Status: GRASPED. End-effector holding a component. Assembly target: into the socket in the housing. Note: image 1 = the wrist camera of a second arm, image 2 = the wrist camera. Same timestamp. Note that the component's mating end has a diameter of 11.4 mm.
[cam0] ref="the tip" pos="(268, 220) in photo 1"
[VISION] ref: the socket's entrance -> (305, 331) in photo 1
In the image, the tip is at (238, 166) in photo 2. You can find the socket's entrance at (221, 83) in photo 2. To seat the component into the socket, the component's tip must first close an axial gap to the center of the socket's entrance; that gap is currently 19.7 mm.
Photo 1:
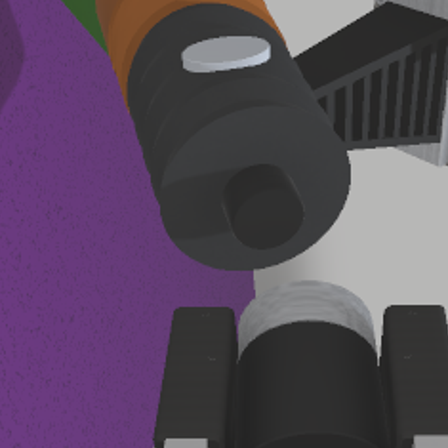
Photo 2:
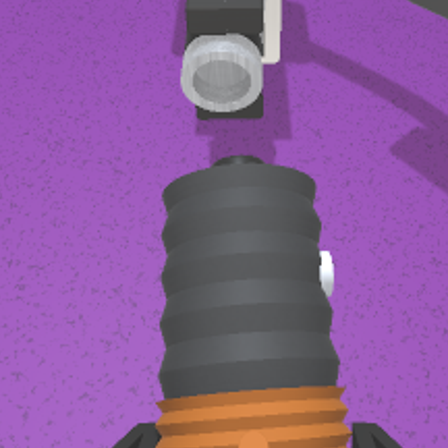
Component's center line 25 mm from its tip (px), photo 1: (228, 127)
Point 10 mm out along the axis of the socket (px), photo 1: (303, 282)
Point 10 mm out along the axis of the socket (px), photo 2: (220, 115)
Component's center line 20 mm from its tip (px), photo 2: (244, 267)
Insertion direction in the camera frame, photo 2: [-0.02, -0.69, 0.73]
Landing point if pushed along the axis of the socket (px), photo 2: (238, 98)
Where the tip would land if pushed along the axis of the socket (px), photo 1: (269, 313)
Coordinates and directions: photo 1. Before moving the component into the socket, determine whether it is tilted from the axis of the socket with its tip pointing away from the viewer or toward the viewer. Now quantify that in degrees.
Away, 3 deg
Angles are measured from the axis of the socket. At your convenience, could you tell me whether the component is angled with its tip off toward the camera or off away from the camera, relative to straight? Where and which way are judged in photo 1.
Away
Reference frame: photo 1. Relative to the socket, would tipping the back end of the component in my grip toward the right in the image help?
Yes
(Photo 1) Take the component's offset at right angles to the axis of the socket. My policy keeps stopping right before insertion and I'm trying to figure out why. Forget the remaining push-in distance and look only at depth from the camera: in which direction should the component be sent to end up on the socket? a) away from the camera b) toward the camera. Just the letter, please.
a
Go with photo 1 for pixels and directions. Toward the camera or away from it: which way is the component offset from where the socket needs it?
Toward
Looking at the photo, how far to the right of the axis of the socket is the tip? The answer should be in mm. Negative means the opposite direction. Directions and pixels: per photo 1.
-5
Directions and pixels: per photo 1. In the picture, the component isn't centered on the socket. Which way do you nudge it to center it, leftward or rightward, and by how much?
Rightward, 5 mm
